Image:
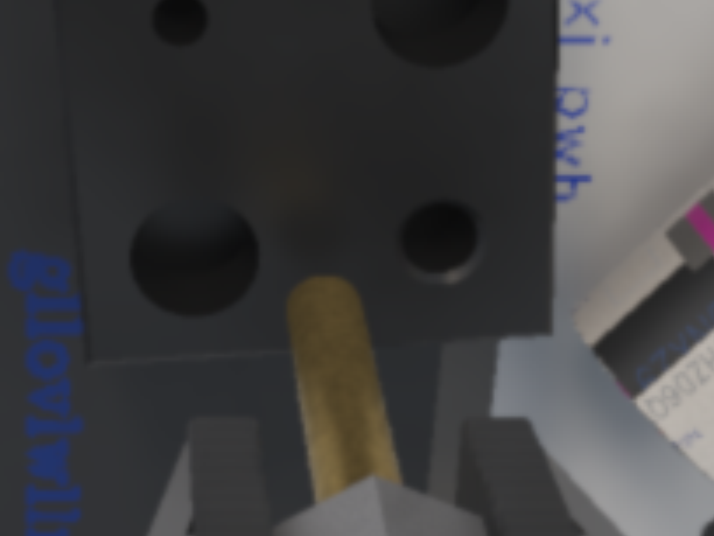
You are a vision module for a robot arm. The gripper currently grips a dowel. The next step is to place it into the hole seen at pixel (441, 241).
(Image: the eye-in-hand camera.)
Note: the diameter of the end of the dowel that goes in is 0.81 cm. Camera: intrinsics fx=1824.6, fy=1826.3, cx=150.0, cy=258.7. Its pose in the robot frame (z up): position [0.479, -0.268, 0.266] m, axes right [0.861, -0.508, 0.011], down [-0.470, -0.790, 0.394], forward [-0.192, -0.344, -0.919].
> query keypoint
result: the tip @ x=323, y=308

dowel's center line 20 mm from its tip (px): x=344, y=415
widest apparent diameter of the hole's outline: 78 px
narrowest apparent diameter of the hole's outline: 69 px
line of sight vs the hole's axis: 24.6°
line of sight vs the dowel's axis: 32.4°
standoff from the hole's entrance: 10.2 mm
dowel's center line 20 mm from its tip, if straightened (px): x=343, y=394
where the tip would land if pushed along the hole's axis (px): x=314, y=270
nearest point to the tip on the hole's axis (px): x=456, y=278

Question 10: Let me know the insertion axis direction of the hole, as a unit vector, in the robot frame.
[0.00, 0.00, -1.00]

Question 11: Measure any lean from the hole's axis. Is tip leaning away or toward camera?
toward

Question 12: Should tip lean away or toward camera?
away

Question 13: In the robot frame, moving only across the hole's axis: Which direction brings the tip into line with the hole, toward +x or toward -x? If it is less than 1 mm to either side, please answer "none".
+x

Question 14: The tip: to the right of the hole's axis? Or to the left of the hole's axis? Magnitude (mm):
14.4 mm left

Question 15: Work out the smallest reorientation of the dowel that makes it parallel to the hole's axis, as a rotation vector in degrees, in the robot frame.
[-6, 3, 0]
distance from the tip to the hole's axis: 14.5 mm
